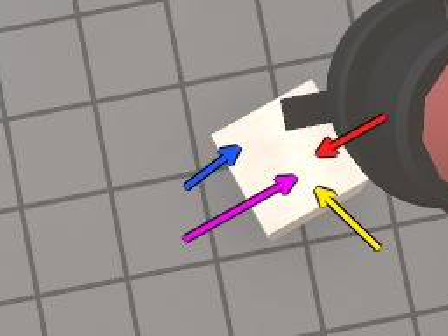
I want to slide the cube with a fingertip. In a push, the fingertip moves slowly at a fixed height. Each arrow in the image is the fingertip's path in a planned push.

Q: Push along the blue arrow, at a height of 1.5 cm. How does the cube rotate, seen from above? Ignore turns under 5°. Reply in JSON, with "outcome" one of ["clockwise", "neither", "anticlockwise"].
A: {"outcome": "clockwise"}
